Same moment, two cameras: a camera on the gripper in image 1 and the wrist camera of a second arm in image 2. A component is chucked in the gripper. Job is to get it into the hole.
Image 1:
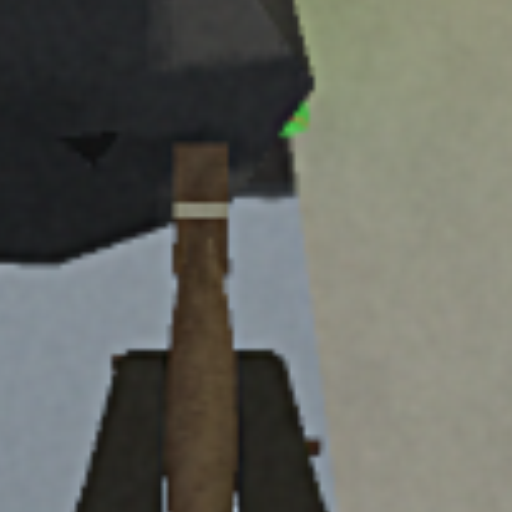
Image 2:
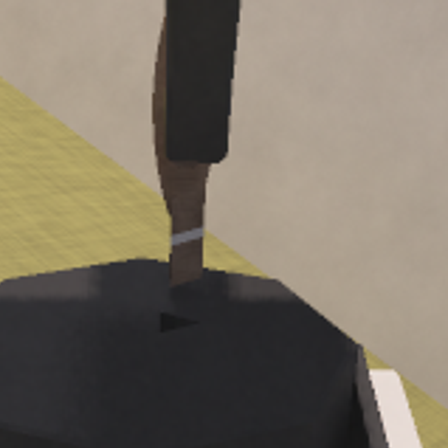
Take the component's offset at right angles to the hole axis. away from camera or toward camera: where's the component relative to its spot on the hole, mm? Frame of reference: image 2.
away from camera, 9 mm
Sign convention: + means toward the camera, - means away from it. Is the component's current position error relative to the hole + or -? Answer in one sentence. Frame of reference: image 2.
The error is -.
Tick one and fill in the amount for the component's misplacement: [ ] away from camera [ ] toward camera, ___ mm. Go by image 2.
Away from camera, 9 mm
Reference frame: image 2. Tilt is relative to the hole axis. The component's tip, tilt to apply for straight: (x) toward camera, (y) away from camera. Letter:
x
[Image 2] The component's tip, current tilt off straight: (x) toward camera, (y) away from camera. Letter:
y
